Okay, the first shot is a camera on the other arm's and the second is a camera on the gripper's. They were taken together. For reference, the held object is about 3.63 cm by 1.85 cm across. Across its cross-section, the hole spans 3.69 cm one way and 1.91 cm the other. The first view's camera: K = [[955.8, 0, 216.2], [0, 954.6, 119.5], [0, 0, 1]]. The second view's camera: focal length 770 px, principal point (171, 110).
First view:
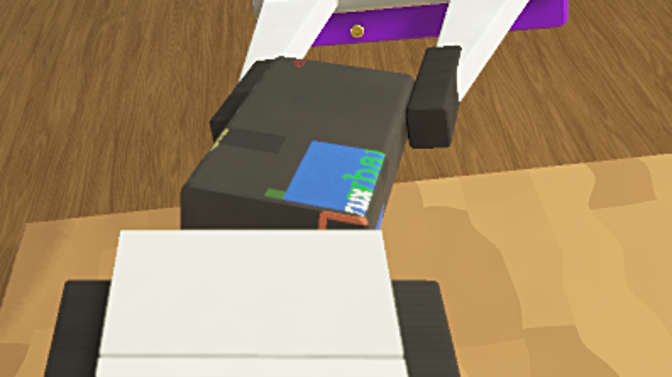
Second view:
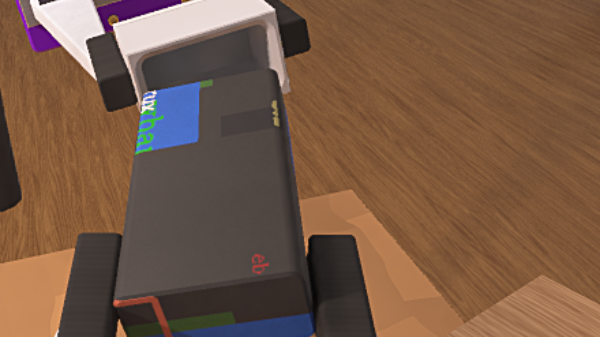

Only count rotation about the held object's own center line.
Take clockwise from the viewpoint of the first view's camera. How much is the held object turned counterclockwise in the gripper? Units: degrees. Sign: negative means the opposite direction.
-13
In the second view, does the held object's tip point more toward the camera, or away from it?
away
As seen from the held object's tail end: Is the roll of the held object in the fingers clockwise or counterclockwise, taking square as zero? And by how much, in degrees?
counterclockwise, 13°
